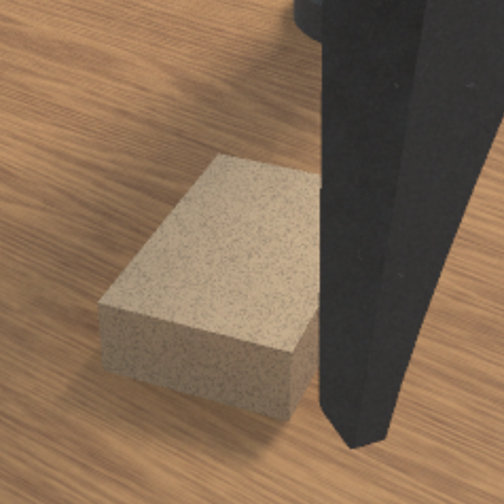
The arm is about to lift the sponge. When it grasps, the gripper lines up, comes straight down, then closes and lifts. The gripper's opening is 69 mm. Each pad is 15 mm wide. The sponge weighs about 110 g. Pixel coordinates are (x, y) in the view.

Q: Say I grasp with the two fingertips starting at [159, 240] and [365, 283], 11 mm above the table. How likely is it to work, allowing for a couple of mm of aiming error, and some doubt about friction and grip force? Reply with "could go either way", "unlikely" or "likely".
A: likely
